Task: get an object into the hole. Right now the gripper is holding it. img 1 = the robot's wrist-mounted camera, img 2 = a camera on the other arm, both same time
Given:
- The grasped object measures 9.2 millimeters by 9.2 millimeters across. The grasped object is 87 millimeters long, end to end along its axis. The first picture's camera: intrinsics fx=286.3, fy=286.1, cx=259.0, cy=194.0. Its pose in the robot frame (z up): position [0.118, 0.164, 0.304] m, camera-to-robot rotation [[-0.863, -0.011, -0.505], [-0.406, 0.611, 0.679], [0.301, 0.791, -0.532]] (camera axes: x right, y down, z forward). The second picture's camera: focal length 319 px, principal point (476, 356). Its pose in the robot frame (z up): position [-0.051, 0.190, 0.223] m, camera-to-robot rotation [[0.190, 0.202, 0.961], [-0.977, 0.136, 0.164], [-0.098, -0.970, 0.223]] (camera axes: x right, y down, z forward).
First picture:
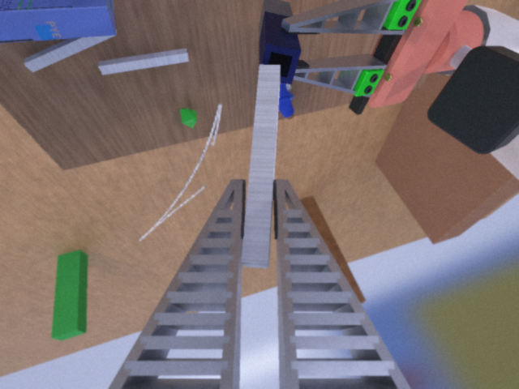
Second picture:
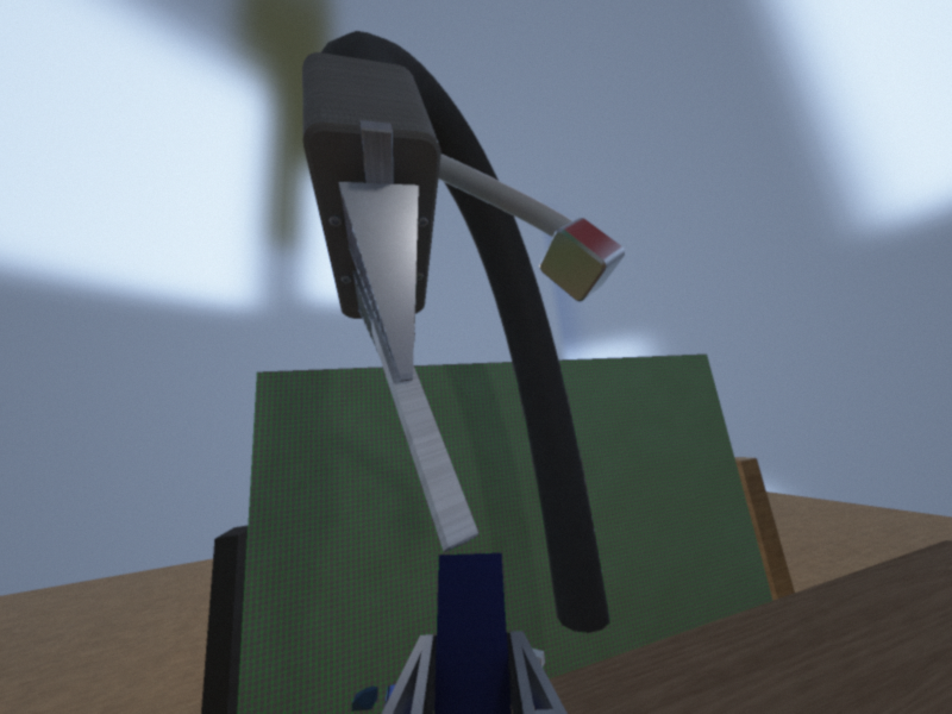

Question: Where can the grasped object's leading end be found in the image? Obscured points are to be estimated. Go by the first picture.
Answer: (270, 71)
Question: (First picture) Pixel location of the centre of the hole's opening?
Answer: (279, 65)
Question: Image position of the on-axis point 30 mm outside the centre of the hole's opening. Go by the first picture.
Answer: (283, 99)
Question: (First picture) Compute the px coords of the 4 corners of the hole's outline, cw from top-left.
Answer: (271, 51), (293, 56), (287, 77), (266, 73)
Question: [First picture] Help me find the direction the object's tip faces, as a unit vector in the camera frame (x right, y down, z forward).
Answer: [0.07, -0.93, 0.35]
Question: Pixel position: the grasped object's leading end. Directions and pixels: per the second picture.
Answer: (461, 544)
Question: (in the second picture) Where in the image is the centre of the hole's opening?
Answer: (470, 553)
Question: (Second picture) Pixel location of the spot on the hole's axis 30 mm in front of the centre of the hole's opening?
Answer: (468, 445)
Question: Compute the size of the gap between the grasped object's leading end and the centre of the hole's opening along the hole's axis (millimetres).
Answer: 2.5 mm
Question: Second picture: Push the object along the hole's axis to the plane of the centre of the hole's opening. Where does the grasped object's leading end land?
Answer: (461, 554)
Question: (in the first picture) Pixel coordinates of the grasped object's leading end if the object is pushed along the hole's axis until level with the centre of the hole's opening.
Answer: (270, 69)
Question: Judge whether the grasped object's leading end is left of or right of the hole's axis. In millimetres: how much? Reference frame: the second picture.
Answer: Left, 2.5 mm
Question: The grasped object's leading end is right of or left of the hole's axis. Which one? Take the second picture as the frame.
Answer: Left
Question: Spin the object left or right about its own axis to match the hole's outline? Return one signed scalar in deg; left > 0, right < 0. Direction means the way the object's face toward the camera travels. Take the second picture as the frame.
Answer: 14
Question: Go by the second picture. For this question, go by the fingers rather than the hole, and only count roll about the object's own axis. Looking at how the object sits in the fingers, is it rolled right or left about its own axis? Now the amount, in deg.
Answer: Right, 4°
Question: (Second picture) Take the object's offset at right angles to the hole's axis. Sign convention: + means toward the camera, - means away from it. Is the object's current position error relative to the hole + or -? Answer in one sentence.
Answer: The error is -.
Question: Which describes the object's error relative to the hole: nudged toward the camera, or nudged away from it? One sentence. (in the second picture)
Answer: It's nudged away from the camera.
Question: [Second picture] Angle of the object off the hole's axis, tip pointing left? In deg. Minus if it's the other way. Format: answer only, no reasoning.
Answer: -22
